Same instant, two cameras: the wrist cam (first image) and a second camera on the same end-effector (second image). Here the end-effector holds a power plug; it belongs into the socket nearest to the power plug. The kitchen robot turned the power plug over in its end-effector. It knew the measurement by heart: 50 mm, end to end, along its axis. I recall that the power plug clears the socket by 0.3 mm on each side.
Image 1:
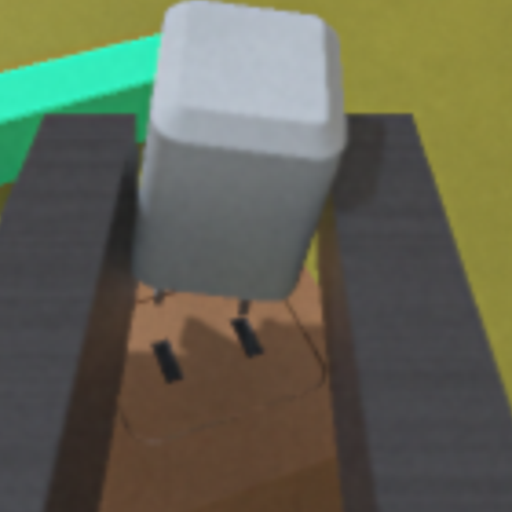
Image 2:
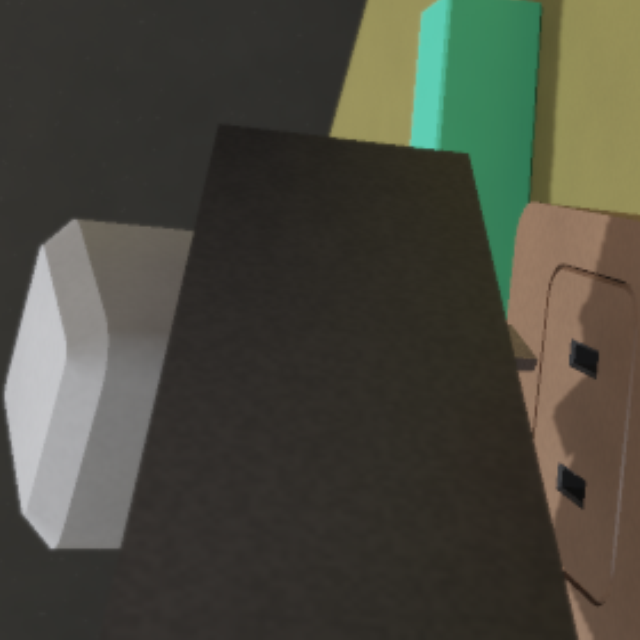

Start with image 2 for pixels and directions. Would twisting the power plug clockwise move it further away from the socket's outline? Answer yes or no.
Yes
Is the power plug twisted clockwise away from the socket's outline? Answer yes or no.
Yes
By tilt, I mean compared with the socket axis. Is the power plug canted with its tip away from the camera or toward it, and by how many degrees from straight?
Tip away from the camera, 13°
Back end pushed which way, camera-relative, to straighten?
Away from the camera.
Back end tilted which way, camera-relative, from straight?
Toward the camera.
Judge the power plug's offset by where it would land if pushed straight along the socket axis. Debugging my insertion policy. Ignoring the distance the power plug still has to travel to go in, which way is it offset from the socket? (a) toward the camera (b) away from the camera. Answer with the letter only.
b
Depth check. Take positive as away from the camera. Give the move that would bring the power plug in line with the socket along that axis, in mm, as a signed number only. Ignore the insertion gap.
-5
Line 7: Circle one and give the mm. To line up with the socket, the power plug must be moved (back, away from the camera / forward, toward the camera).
Forward, toward the camera, 5 mm
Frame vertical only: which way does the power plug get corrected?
Toward the bottom
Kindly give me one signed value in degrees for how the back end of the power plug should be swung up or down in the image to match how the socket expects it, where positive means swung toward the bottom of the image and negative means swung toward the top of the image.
-2°
